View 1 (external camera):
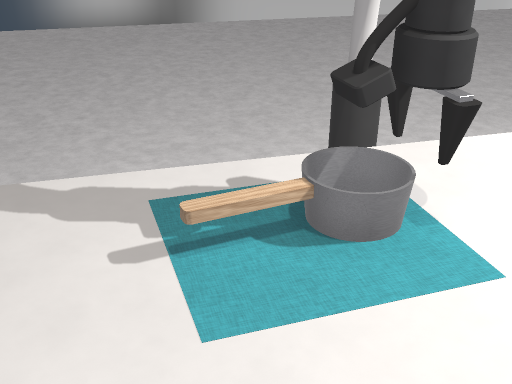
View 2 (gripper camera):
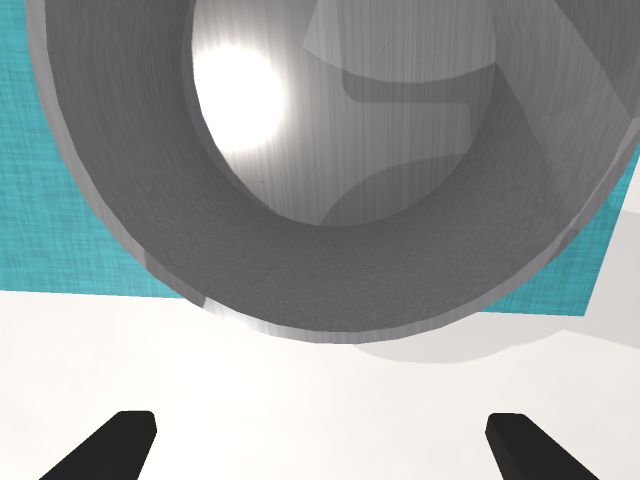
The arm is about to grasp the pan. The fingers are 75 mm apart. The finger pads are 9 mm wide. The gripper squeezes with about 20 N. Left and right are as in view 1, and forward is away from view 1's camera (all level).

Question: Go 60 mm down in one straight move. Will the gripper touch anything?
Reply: No
